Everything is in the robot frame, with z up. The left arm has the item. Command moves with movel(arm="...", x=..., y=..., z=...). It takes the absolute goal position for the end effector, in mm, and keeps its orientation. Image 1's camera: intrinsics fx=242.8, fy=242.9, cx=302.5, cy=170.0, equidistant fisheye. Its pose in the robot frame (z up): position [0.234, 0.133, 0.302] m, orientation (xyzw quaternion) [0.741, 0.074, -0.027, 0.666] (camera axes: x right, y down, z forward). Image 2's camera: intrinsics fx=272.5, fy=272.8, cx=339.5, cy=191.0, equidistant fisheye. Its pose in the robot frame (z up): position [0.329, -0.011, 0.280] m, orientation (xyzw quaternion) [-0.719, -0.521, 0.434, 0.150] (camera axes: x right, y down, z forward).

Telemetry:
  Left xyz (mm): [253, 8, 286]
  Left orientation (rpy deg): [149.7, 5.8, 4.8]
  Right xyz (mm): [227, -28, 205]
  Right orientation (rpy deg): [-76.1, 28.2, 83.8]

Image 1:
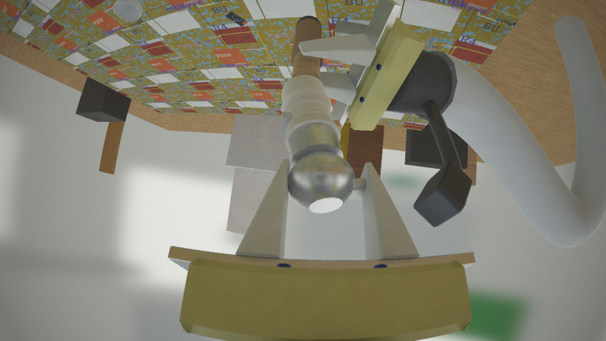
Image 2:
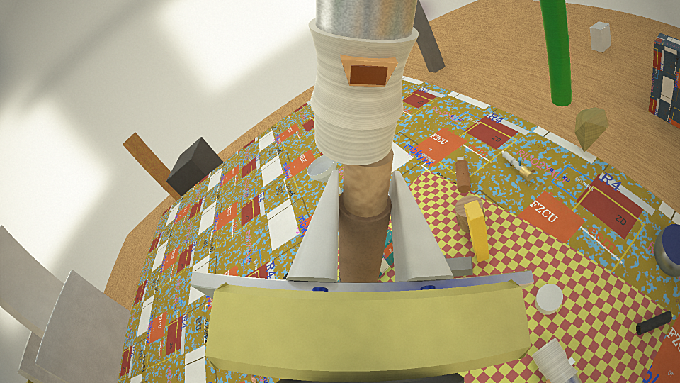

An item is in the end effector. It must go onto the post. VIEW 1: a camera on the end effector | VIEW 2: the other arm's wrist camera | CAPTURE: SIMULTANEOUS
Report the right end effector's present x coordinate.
227 mm
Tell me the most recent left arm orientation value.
[149.7, 5.8, 4.8]
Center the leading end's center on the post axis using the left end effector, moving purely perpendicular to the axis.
movel(arm="left", x=254, y=13, z=283)
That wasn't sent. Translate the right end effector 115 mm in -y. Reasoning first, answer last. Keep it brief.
Now at [227, -28, 205]
Move by [0, -115, 0]
x: 227 + 0 = 227
y: -28 - 115 = -143
z: 205 + 0 = 205
Answer: movel(arm="right", x=227, y=-143, z=205)
